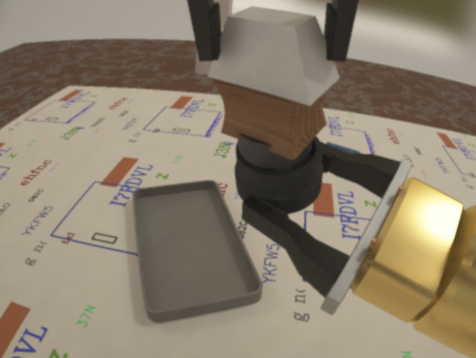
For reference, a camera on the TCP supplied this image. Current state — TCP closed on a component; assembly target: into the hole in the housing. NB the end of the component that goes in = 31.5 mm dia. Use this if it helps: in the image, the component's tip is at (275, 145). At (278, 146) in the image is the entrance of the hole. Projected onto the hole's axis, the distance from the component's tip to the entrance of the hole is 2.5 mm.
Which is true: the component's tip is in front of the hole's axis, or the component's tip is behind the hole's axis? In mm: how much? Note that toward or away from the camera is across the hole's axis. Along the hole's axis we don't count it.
2.5 mm in front
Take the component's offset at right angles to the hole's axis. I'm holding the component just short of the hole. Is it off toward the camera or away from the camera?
It's off toward the camera.
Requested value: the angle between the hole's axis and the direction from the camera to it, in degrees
51
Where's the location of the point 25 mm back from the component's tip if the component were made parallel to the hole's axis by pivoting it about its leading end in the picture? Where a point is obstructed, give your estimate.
(274, 95)
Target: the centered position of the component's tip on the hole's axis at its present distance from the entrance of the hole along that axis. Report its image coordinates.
(278, 142)
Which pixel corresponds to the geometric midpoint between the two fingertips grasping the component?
(272, 52)
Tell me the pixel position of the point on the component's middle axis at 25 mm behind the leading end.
(273, 95)
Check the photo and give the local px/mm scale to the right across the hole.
2.3
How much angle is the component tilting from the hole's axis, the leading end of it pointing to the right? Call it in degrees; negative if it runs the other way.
1
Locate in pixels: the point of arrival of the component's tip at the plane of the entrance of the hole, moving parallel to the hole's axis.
(275, 150)
